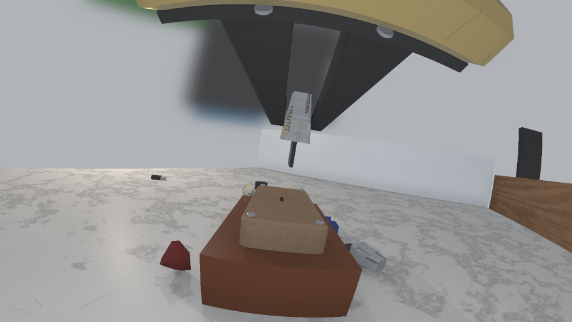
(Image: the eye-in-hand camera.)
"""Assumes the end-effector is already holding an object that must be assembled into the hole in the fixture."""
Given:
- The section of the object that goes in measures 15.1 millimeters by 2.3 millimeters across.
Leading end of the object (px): [290, 165]
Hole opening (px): [281, 199]
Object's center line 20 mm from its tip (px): [295, 135]
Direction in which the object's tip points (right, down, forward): [-0.16, 0.98, 0.15]
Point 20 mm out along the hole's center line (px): [285, 175]
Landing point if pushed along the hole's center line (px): [284, 208]
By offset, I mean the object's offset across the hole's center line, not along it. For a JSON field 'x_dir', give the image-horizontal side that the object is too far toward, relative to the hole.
right
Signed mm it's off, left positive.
-2.8 mm
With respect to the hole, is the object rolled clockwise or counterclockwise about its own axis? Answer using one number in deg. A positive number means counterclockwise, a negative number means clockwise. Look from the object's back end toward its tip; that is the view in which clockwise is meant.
+3
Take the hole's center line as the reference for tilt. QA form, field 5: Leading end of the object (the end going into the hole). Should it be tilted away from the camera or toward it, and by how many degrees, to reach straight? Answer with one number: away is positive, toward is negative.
-6°
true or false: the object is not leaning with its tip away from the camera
false
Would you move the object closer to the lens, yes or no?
No
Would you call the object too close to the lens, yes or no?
Yes
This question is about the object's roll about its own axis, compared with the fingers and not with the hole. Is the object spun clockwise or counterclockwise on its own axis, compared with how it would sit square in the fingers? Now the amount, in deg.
4 deg counterclockwise
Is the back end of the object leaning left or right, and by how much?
Right, 2°
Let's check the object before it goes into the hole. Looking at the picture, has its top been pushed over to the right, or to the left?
Right
